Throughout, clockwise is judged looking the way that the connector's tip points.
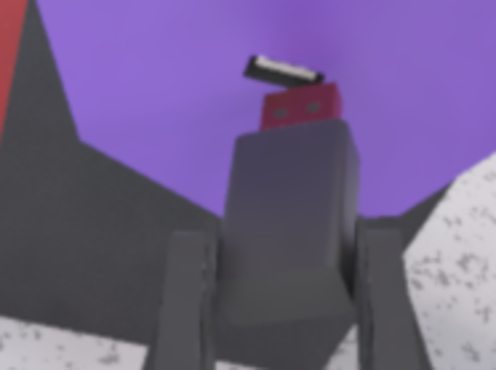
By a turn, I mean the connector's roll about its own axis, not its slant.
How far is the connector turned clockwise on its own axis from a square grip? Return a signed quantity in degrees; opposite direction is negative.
-16.2
